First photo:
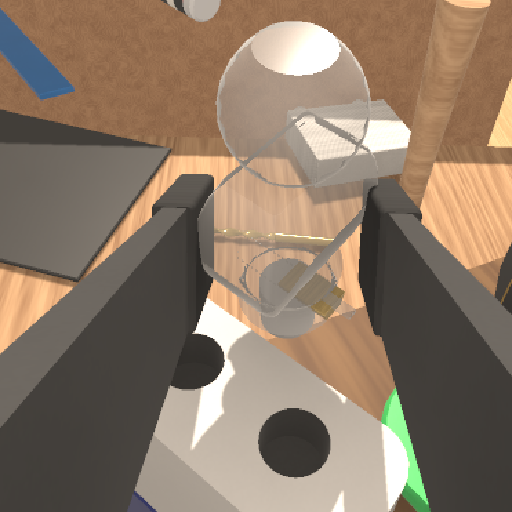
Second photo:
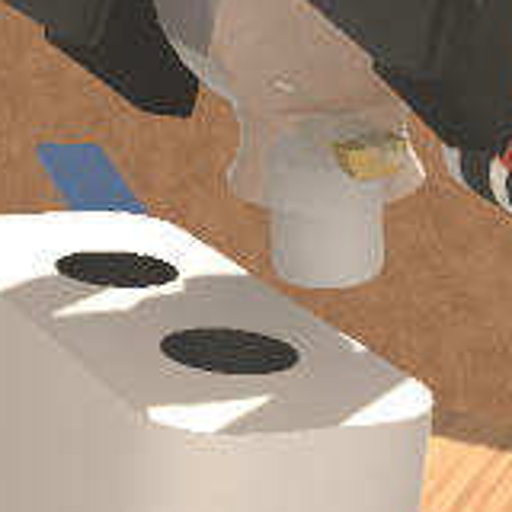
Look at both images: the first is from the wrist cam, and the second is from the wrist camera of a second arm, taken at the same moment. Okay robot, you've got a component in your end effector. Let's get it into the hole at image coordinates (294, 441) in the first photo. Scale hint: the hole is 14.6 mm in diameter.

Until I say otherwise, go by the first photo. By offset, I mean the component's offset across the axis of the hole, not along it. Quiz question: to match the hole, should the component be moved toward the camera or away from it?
Toward it
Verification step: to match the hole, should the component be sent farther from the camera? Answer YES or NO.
NO
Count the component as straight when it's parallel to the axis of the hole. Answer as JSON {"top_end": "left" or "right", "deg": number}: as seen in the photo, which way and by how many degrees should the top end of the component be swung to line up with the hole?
{"top_end": "right", "deg": 3}
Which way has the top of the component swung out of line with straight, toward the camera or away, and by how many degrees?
Toward the camera, 10°
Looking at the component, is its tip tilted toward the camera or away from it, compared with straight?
away
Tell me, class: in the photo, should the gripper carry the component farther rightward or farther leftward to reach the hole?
It should carry it farther rightward.
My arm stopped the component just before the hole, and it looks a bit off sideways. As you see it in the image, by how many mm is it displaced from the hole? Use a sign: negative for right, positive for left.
+5.5 mm
